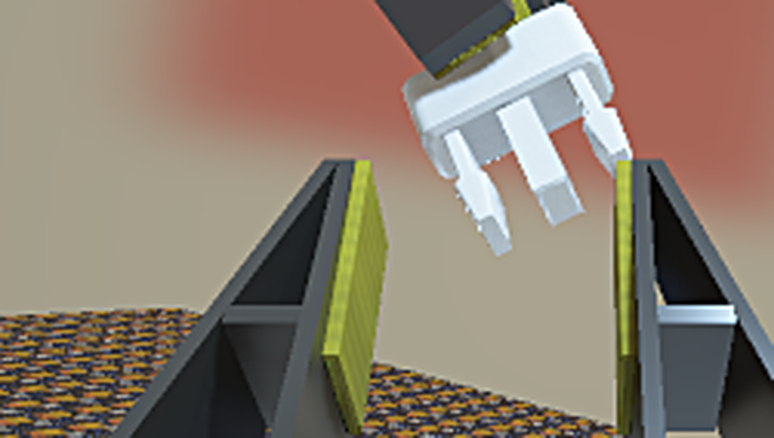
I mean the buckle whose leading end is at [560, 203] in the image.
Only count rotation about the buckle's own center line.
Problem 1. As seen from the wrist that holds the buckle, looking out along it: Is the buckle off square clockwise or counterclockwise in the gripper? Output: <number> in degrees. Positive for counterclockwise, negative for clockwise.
11
